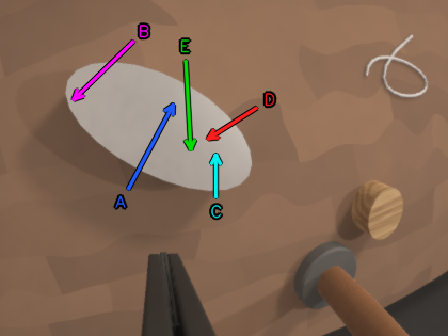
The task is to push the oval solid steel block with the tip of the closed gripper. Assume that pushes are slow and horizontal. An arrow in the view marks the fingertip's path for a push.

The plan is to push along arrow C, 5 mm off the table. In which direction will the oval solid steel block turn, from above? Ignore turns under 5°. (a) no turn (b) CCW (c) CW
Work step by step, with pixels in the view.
The push goes from [215, 197] to [215, 155].
In the view, it goes mostly up.
The center of mass is at [160, 125].
The push's line passes right of the center of mass.
Pushing up, right of the center of mass, turns it counterclockwise.
Answer: b
